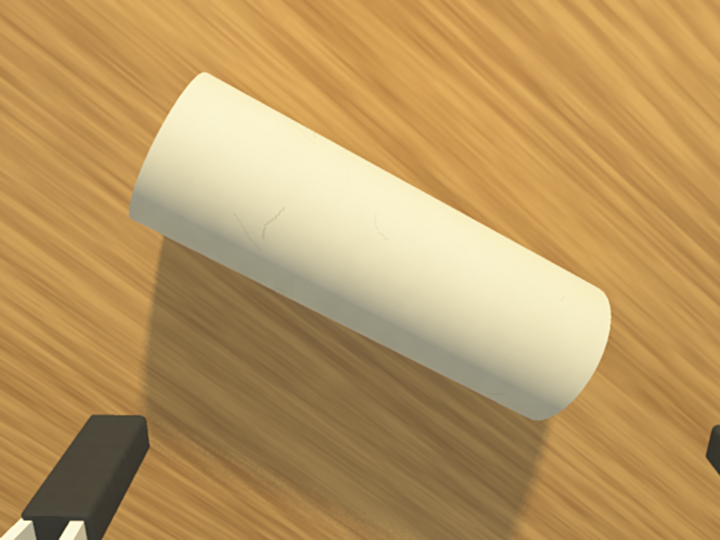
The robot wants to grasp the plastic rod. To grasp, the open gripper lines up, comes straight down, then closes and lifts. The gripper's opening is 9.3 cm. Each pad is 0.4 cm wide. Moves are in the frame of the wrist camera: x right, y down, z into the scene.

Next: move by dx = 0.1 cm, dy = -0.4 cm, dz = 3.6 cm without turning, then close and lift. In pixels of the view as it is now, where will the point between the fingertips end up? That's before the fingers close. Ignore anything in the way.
(415, 378)

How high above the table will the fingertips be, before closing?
1.6 cm

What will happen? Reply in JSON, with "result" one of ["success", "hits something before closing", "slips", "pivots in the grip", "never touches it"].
{"result": "slips"}

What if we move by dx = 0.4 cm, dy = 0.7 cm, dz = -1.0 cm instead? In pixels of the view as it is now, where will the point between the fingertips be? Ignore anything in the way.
(458, 501)

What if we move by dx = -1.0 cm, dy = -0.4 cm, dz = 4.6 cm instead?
(362, 371)

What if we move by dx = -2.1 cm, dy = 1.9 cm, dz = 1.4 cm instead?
(305, 520)
